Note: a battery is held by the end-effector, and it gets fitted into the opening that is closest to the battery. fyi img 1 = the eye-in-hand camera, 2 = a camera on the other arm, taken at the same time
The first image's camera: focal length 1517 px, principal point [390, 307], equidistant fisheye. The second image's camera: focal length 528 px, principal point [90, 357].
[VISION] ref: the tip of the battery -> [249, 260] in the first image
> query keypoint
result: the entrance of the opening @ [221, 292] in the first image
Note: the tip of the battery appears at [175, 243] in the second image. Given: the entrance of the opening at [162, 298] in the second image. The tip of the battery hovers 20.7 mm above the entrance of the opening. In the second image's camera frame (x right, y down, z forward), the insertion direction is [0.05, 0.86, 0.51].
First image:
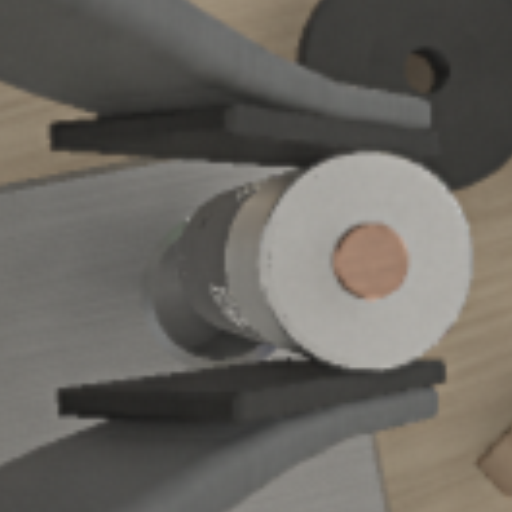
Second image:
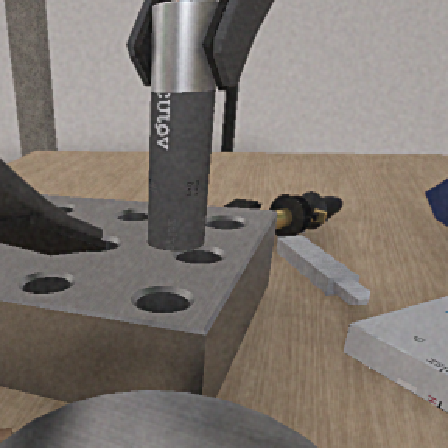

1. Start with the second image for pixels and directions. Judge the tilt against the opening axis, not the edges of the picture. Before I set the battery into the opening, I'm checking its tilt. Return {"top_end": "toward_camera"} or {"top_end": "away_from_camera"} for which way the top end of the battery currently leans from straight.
{"top_end": "away_from_camera"}
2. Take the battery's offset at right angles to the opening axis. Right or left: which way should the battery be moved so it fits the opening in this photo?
left
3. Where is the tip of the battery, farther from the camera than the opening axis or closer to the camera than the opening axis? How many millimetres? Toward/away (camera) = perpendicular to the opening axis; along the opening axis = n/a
2 mm closer
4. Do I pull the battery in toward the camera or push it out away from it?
Push it out away from the camera, 2 mm.
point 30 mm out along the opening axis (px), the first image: [265, 296]
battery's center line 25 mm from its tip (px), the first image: [284, 260]
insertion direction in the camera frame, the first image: [-0.28, -0.02, 0.96]
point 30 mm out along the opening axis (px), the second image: [164, 213]
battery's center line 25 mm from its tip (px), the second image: [179, 162]
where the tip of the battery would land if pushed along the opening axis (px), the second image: [173, 301]
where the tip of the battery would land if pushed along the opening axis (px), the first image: [220, 261]
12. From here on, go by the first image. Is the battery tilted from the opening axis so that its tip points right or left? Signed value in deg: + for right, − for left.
2
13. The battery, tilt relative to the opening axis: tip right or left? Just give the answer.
right
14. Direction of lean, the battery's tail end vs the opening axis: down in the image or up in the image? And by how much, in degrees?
0°
